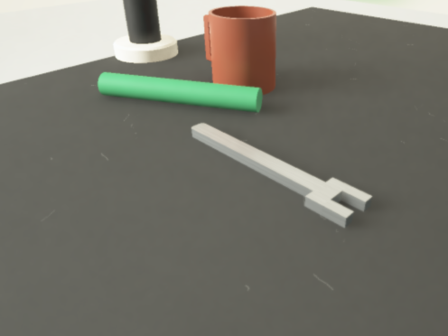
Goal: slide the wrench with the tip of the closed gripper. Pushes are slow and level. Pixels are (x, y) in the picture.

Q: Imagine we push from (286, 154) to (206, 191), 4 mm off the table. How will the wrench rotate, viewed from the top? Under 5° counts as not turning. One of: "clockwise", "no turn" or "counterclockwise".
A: counterclockwise
